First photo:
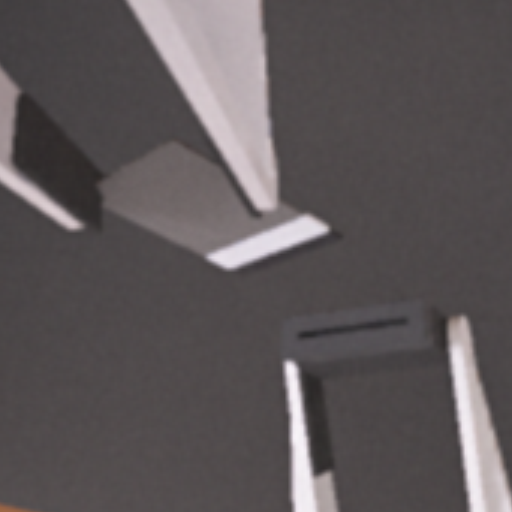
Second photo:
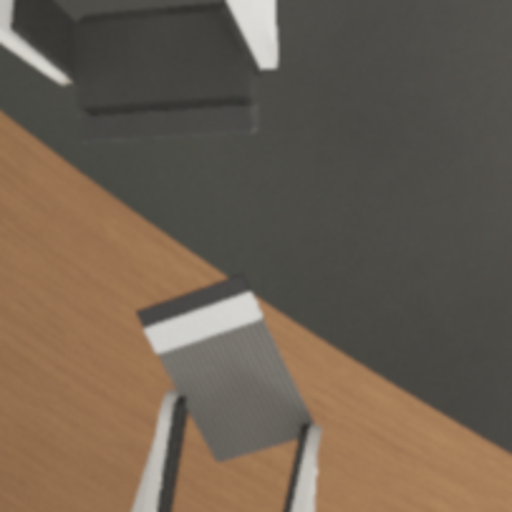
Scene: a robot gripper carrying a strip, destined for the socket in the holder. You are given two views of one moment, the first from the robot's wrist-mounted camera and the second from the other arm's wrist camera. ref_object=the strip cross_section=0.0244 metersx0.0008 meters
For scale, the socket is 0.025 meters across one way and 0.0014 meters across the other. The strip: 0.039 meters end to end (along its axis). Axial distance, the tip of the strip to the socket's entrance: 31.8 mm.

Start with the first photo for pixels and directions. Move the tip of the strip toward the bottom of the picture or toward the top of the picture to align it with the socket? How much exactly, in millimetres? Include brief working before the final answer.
Leading end at [291, 256], socket at [350, 328]
Gap along the axis ≈ 31.8 mm
Pushed straight in, it lands at [353, 305]
Its miss has a component of 22.7 px toward the top of the picture
Scale that way ≈ 4.51 px/mm
Offset = 22.7 / 4.51 = 5.0 mm
Answer: Down, 5.0 mm

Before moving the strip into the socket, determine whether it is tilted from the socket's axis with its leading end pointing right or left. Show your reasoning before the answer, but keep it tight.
Leading end at [291, 256]
30 mm back along its center line: [167, 190]
If it were straight, that would be at [210, 193]
The difference has a component of 50.8 px left
At about 5.45 px/mm, that's 50.8 / 5.45 = 9.3 mm
Its tail end leans asin(9.3 / 30) = 18° that way, so its leading end points right
Answer: Right

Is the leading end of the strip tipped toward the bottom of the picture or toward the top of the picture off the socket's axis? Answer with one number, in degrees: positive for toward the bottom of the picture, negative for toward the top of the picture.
5

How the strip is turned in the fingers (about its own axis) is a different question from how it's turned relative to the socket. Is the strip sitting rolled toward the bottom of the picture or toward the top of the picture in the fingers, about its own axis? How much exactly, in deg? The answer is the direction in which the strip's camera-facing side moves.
Down, 4°
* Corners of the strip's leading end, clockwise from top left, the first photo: [245, 271], [342, 236], [342, 240], [245, 275]
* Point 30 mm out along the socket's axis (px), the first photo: [291, 286]
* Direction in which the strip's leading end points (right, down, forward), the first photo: [0.57, 0.32, 0.76]
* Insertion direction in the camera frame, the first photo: [0.29, 0.28, 0.91]
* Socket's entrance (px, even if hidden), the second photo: [170, 136]
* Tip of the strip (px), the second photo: [187, 293]
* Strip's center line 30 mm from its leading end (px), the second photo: [249, 414]
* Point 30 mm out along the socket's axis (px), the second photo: [184, 291]
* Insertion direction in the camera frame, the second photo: [-0.06, -1.00, -0.08]
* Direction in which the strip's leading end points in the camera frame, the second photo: [-0.35, -0.92, -0.19]
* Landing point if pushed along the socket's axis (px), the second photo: [172, 134]
